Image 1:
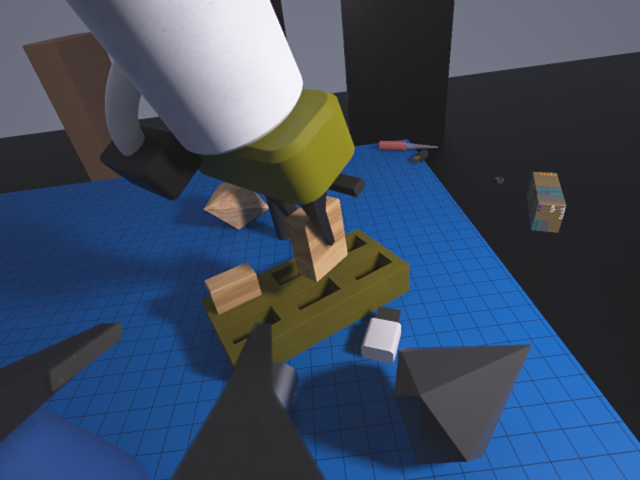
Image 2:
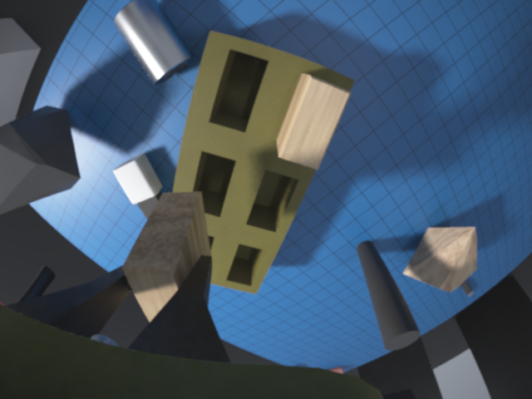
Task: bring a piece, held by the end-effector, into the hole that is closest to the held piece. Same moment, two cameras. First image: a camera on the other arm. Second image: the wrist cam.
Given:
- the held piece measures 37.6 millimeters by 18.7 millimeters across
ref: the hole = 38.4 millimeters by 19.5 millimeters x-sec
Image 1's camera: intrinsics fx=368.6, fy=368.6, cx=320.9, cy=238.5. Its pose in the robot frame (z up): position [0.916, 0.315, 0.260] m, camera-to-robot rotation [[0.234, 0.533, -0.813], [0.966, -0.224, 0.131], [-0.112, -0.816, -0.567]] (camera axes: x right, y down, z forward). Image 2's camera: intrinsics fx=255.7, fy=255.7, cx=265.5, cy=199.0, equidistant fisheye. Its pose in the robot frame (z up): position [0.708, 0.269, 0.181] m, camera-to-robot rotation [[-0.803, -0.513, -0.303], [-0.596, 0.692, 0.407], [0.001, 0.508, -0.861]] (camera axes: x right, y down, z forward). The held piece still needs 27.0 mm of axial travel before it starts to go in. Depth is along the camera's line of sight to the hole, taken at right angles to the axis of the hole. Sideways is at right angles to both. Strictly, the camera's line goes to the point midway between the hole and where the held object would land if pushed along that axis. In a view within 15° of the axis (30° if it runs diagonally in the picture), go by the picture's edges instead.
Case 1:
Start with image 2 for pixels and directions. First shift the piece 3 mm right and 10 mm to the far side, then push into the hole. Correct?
No. That move goes the wrong way. Swing the piece's rear end 2.3° left, pivoting on its leading end. Twist it 18.4° clockwise, as seen from its rear end. Move the piece 3 mm right and 10 mm to the near side. Then slide it straight in.
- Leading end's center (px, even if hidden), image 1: (323, 265)
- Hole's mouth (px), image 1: (314, 292)
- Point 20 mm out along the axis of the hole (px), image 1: (311, 273)
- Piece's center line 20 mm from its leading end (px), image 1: (319, 244)
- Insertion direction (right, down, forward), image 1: [0.11, 0.82, 0.57]
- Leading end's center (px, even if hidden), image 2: (188, 224)
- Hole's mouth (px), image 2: (211, 186)
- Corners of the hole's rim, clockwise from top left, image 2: (201, 150), (236, 160), (220, 217), (189, 208)
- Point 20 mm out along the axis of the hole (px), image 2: (203, 204)
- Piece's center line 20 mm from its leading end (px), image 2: (179, 251)
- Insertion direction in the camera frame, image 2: [0.00, -0.51, 0.86]
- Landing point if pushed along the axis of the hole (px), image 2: (200, 197)
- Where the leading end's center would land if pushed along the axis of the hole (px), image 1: (327, 290)
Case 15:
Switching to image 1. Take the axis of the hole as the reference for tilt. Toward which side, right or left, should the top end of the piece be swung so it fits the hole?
right
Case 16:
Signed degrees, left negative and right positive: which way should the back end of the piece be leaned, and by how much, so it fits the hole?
+2.5°
